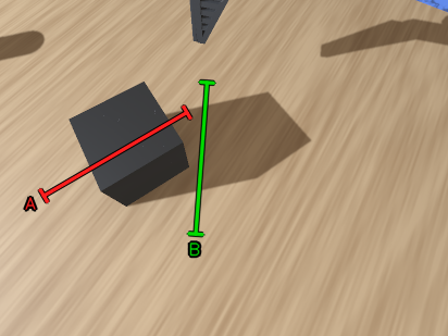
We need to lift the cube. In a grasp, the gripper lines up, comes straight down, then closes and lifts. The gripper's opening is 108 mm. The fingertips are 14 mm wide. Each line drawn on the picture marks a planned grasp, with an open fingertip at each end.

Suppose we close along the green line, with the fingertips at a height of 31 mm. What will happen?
The fingers miss it, and close on air.
